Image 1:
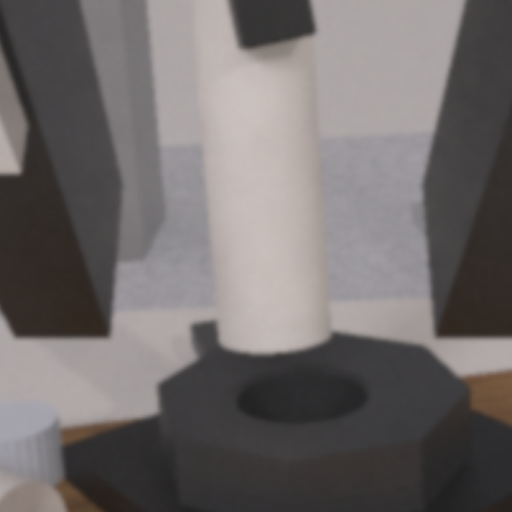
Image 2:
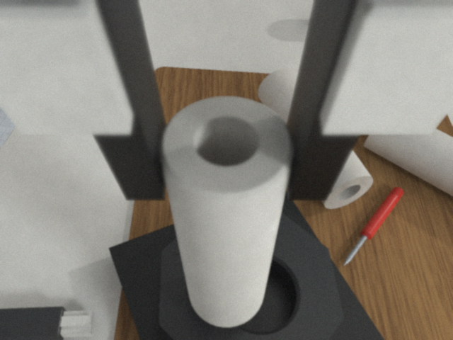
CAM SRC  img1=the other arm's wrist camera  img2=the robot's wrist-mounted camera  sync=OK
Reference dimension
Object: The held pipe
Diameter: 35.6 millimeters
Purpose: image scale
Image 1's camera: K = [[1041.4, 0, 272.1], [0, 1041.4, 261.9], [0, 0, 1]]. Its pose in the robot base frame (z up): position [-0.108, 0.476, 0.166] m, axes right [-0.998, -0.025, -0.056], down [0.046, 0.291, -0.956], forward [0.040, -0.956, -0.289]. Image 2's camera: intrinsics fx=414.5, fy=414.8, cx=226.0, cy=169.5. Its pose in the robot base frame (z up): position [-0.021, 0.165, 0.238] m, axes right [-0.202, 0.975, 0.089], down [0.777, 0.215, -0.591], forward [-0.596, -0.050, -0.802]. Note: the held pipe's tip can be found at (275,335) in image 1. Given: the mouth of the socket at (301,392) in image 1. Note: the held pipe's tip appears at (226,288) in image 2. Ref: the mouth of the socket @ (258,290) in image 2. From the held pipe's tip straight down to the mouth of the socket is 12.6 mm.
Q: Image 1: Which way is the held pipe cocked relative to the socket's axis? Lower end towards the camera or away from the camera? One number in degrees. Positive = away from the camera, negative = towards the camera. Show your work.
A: If it were straight, the held pipe would be seen about 69° from end-on
It's seen about 74° from end-on
Its rear end leans 74 - 69 = 5° away from the camera, so its lower end points towards the camera
Answer: -5
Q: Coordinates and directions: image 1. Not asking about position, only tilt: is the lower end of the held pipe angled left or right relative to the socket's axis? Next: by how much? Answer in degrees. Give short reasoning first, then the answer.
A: Lower end at (275,335)
50 mm back along its center line: (263,179)
If it were straight, that would be at (266,181)
The difference has a component of 2.5 px left
At about 3.28 px/mm, that's 2.5 / 3.28 = 0.8 mm
Its rear end leans asin(0.8 / 50) = 1° that way, so its lower end points right
Answer: Right, 1°
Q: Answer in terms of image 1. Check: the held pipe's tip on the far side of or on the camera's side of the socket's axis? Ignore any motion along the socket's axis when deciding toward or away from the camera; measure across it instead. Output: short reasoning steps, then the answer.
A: Image 1: lower end at (275,335), socket at (301,392)
Image 2: lower end at (226,288), socket at (258,290)
Let g be the gap along the axis, d the offset away from image 1's camera, and s the offset to the right in image 1
s ≈ -7.2 mm
In image 1 it looks 18.2 mm out along the axis: 0.91 g + 0.41 d + 0.01 s = 18.2
In image 2 it looks -14.1 mm across the axis (right is positive): -0.97 d - 0.25 s = -14.1
Solving: g = 12.7 mm, d = 16.4 mm
Answer: Far side
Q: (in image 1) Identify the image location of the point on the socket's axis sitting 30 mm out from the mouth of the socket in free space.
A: (296,299)
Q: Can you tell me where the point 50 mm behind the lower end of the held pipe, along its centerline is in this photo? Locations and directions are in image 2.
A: (226,240)
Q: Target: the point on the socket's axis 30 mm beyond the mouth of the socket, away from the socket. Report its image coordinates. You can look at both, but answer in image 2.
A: (268,266)
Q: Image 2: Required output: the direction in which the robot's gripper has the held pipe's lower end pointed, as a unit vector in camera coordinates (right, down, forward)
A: [0.00, 0.59, 0.80]
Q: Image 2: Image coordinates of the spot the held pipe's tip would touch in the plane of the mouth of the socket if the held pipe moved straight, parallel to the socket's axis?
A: (224,297)
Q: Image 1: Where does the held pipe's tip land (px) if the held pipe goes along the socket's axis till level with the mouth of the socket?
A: (277,372)
